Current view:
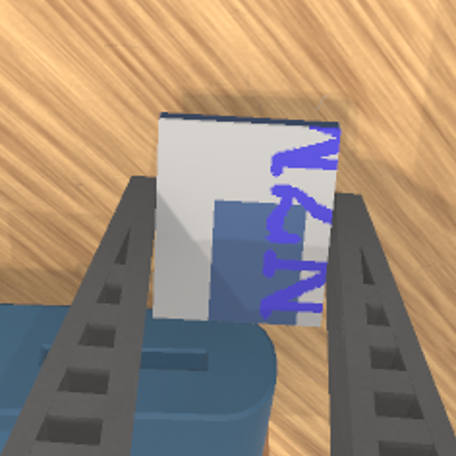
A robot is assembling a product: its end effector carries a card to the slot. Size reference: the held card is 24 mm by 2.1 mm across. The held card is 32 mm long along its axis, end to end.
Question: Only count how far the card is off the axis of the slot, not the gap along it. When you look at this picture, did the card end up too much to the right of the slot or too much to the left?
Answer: right
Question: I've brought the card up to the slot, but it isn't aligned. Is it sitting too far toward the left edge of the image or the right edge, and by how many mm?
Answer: The right edge, 16.2 mm
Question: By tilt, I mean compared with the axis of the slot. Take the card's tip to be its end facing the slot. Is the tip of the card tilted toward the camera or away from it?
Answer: toward
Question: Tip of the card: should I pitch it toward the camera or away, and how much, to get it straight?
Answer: Away, 20°
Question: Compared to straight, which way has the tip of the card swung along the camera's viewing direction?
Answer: Toward the camera
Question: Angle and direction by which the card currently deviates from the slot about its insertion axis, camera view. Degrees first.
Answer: 3° clockwise
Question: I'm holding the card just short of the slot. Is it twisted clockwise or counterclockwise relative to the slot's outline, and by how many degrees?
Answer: Clockwise, 3 degrees.
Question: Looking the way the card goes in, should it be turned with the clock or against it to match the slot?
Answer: Against it
